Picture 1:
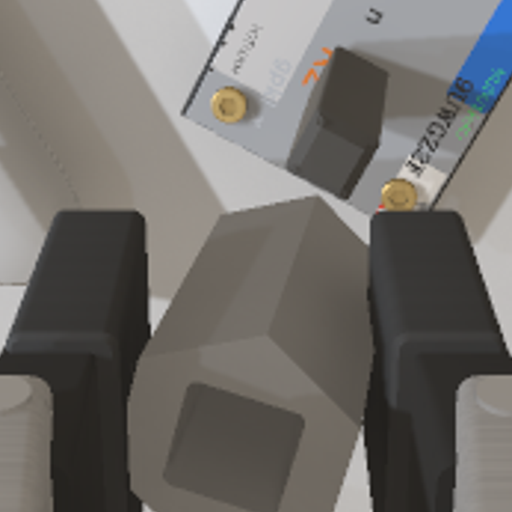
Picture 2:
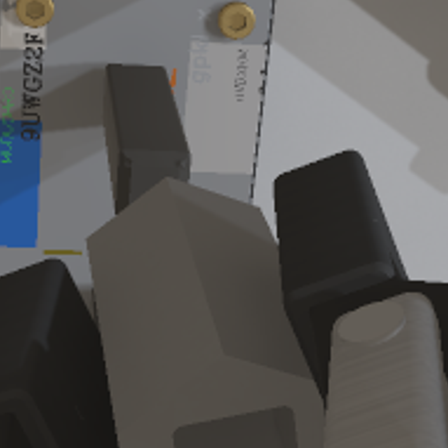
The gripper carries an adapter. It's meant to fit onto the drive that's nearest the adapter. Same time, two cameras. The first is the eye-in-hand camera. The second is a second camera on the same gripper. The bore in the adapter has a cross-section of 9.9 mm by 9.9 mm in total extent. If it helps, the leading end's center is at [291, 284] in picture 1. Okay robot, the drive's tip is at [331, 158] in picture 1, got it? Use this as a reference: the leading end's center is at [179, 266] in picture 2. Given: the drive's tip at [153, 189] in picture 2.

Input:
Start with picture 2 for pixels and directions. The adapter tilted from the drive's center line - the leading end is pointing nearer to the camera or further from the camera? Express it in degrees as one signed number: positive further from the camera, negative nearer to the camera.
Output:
-1
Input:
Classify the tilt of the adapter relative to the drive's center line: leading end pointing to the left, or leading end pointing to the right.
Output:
left
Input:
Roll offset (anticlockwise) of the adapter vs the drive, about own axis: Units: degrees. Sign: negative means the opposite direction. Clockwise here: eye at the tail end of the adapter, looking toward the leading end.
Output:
12
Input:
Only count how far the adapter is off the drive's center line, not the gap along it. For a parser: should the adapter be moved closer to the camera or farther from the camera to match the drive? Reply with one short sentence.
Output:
It should be moved farther from the camera.
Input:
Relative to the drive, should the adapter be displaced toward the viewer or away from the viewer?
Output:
Away from the viewer
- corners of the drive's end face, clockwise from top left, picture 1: [318, 118], [372, 147], [343, 197], [290, 169]
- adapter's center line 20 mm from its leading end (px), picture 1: [262, 365]
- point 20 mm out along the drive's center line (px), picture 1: [318, 212]
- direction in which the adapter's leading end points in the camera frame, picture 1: [0.15, -0.31, 0.94]
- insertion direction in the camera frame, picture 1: [0.12, -0.34, 0.93]
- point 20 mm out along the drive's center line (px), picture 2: [167, 257]
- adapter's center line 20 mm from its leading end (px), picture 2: [209, 365]
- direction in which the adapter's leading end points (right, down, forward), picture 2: [-0.17, -0.41, 0.90]
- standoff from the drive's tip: 31.4 mm
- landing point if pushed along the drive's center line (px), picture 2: [155, 157]
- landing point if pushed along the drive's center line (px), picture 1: [316, 188]
